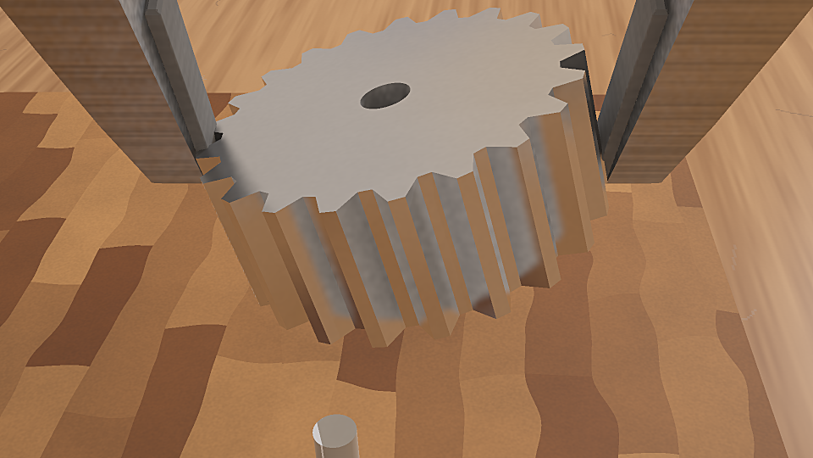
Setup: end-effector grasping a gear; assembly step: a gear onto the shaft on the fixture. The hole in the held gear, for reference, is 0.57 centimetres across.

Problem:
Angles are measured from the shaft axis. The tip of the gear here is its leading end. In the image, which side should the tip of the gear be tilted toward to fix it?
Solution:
Left
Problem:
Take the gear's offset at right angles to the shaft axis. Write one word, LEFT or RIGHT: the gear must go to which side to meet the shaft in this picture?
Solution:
LEFT
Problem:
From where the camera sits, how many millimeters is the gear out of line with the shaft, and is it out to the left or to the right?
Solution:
12.6 mm, to the right
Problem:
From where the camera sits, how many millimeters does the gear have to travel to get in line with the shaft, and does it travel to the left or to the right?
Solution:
12.6 mm, to the left
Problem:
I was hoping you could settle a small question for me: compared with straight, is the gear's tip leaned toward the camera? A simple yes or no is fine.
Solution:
Yes
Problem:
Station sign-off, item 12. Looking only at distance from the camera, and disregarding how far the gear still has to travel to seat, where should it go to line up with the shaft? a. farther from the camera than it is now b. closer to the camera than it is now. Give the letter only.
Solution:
b
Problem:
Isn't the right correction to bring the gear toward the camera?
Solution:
Yes
